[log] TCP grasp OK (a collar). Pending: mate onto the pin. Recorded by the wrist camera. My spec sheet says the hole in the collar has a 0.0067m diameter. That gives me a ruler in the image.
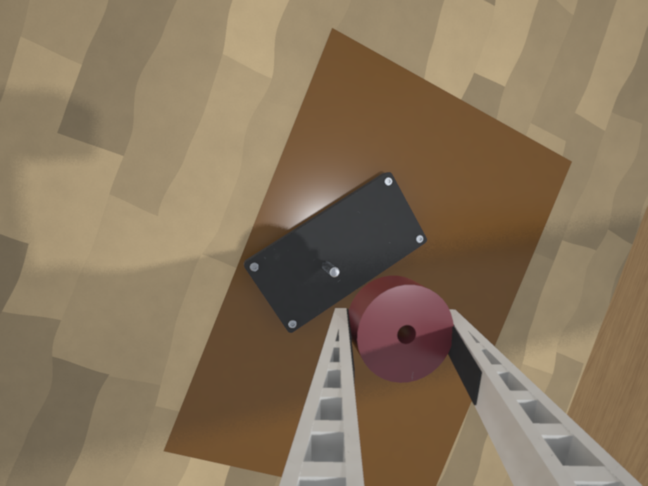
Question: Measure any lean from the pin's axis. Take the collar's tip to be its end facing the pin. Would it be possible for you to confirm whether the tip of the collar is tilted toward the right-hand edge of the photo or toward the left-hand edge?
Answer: It is tilted toward the right-hand edge.
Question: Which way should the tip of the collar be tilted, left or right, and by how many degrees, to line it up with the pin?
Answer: Left, 3 degrees
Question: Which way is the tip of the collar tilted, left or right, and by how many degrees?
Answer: Right, 3 degrees
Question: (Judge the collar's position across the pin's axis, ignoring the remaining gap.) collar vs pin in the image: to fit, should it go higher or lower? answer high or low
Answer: high
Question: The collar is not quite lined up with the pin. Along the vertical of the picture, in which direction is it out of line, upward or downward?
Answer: Downward
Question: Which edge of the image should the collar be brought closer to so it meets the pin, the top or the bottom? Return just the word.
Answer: top
